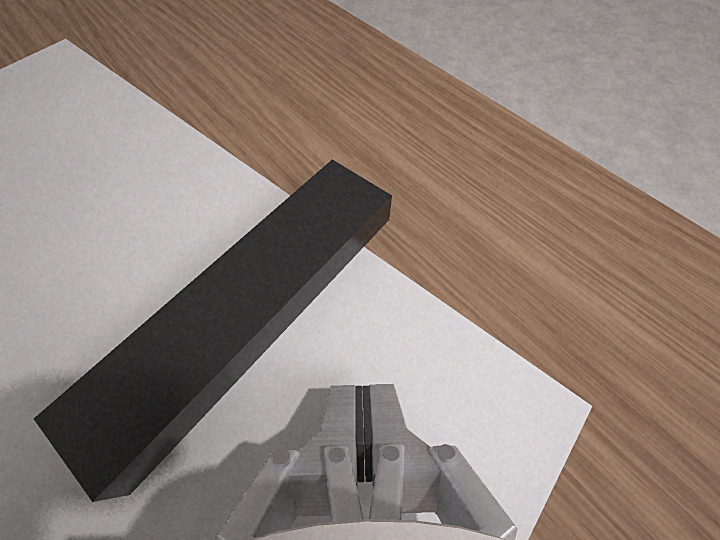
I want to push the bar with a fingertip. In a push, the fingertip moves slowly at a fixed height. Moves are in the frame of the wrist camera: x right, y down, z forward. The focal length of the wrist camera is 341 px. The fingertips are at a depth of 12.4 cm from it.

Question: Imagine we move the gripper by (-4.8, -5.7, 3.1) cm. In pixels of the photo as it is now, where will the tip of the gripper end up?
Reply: (257, 250)

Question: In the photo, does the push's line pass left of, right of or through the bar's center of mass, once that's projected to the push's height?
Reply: Right of it

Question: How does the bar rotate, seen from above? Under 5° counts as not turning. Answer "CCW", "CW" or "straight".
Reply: CCW

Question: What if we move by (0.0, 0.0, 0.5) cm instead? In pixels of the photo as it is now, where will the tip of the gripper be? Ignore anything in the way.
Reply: (362, 398)

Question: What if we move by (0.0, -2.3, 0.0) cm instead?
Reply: (362, 340)

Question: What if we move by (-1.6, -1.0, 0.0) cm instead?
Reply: (318, 376)
